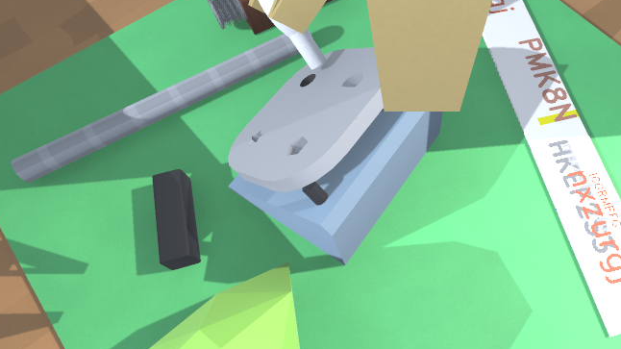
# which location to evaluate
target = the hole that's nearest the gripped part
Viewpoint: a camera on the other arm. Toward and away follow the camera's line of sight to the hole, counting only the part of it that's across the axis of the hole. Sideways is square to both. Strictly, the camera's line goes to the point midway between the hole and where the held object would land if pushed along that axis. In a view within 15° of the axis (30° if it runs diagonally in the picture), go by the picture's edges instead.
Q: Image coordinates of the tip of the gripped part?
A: (319, 64)
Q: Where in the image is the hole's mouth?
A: (307, 80)
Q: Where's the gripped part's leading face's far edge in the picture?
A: (318, 64)
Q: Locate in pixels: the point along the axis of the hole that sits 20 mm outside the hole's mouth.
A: (274, 39)
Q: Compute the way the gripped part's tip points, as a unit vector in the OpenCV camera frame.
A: [0.51, 0.77, 0.38]
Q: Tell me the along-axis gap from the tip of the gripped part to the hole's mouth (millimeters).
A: 2.5 mm
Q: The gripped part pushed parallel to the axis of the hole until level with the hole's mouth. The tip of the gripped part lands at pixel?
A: (323, 70)
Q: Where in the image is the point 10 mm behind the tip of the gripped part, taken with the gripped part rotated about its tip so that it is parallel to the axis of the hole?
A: (303, 44)
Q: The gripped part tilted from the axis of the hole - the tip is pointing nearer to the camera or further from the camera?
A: Nearer
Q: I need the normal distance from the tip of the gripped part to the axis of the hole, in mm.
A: 7.4 mm
